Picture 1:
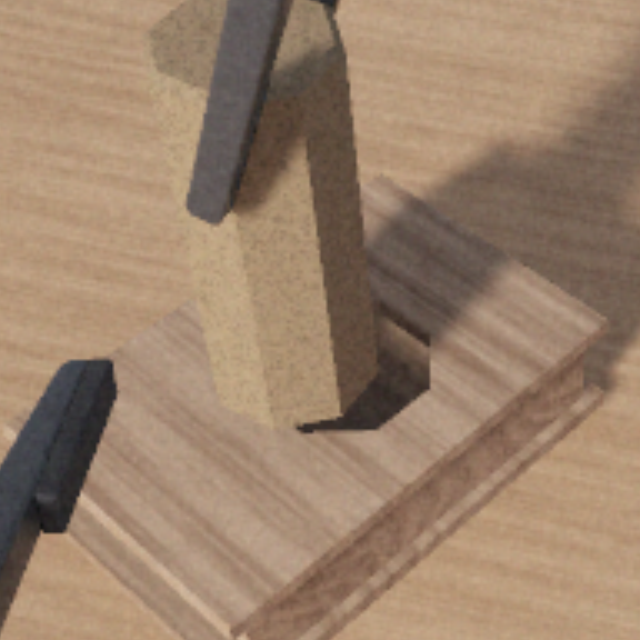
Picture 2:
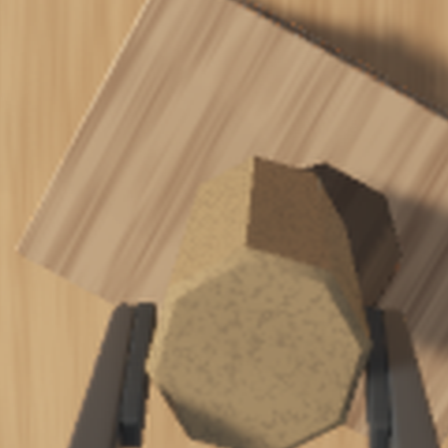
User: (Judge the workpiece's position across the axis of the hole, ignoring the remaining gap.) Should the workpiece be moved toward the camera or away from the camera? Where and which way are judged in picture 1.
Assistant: away from the camera
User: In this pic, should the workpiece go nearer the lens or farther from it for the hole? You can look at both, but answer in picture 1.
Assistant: Farther
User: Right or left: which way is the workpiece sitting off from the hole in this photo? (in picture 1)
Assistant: left
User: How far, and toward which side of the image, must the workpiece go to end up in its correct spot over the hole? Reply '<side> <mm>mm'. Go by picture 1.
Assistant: right 7.4mm
